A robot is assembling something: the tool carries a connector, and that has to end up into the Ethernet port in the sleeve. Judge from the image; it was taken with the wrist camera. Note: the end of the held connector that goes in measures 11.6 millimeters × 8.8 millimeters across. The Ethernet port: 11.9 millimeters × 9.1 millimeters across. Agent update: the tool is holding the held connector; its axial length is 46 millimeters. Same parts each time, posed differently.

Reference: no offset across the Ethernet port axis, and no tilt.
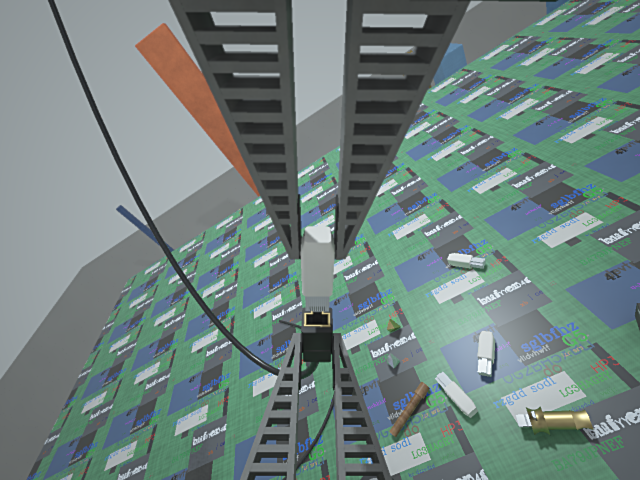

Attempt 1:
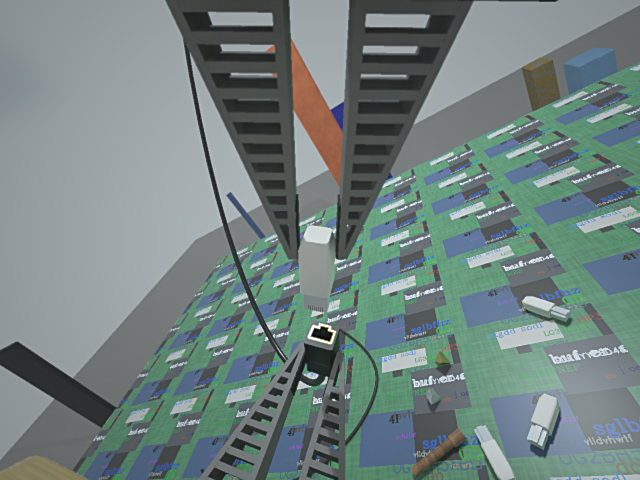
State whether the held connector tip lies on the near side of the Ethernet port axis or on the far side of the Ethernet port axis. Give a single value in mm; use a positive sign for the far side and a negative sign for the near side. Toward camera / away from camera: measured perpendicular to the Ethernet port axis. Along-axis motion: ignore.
0.3
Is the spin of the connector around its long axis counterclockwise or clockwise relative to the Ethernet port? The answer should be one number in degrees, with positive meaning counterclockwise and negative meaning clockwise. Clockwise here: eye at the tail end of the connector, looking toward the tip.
6
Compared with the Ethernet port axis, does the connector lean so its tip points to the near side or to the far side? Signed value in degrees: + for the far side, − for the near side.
1
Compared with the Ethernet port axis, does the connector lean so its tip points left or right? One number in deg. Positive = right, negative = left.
-3

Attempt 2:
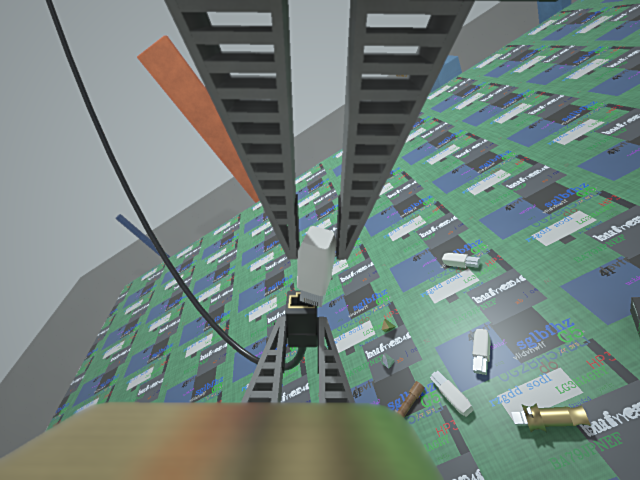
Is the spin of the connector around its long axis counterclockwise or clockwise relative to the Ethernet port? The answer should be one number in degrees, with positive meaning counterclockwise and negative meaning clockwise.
-18
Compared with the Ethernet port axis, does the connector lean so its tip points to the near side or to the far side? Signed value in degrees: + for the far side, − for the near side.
10
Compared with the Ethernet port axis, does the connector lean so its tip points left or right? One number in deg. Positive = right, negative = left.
-3

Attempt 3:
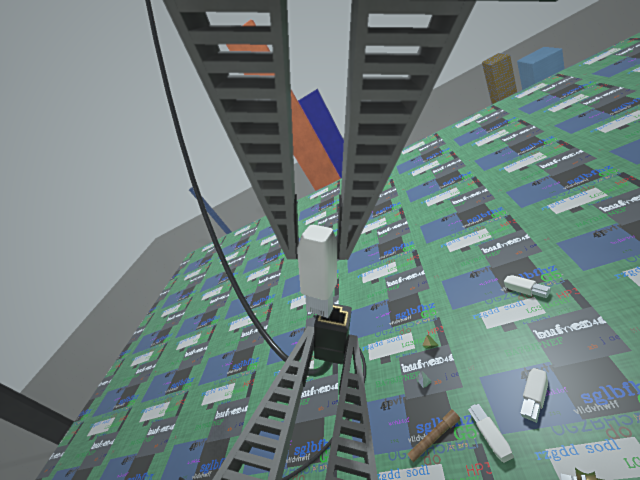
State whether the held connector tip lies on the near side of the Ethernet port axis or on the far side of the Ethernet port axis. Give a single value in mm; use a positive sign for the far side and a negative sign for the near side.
2.9
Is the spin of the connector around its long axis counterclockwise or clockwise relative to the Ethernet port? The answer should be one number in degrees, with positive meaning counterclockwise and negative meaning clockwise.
-10
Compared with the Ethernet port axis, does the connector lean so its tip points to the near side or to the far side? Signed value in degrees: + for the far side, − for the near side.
-4
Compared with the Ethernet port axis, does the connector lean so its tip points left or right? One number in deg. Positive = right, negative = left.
2

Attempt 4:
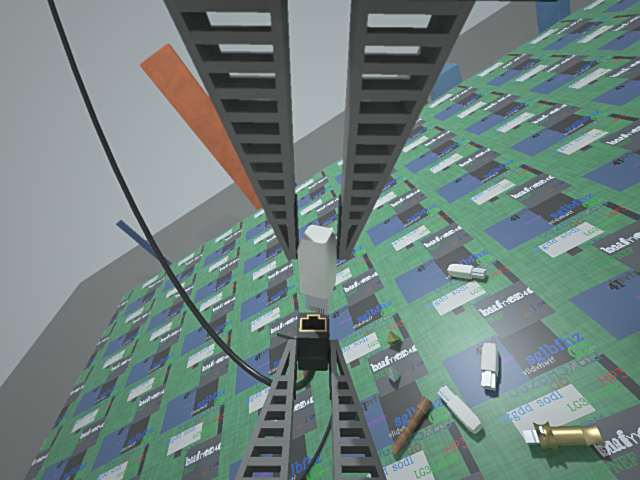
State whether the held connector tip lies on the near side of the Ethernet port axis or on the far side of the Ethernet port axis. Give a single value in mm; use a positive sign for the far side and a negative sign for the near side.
4.2
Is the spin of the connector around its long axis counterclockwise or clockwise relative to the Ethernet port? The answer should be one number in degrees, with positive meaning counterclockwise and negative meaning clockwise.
-20
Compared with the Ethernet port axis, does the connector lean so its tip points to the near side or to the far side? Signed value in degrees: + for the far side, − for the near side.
1
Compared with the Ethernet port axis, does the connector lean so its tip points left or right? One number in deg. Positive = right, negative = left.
1

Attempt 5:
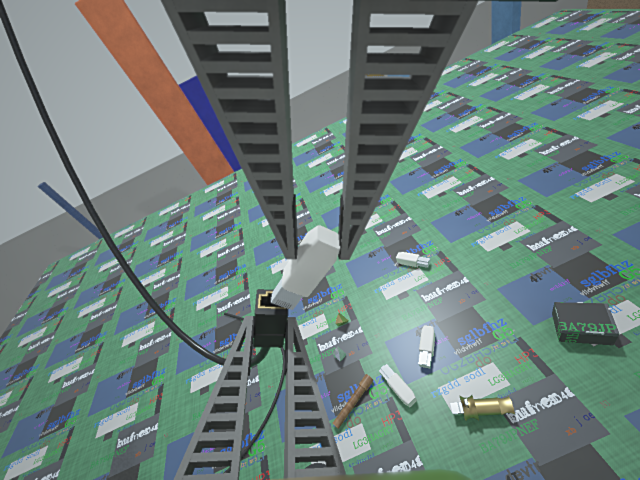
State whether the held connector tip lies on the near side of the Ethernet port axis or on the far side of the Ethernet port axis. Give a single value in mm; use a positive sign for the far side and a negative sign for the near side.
-1.1
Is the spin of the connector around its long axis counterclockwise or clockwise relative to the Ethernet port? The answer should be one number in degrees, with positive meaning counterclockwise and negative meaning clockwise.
-5
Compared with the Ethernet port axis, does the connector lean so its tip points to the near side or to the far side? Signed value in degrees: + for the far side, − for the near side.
0
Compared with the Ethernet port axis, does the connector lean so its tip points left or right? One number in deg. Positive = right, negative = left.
-20

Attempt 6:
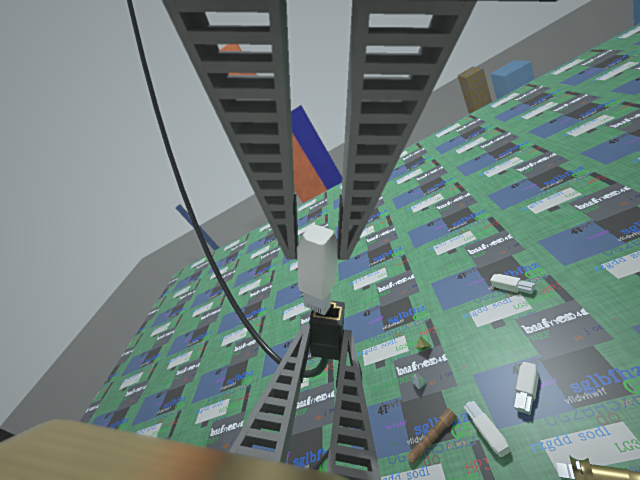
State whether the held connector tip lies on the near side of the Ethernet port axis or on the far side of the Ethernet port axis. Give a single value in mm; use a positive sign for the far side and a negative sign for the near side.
1.5
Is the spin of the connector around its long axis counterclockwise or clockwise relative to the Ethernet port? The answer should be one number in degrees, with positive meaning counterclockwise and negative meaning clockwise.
-19
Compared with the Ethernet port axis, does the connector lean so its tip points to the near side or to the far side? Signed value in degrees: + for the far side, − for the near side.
3
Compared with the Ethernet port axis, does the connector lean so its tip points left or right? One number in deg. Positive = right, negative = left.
-1

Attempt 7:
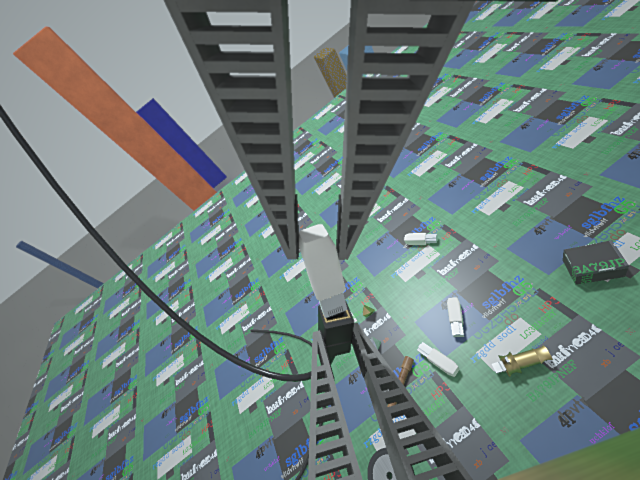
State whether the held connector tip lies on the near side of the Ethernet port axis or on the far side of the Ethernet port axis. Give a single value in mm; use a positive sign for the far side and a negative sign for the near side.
-7.1
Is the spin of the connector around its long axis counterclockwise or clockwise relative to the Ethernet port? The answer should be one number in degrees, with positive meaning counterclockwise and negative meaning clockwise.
2
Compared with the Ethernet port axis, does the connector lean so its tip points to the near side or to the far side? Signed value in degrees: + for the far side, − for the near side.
-4
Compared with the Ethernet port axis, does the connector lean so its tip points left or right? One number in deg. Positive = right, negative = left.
13
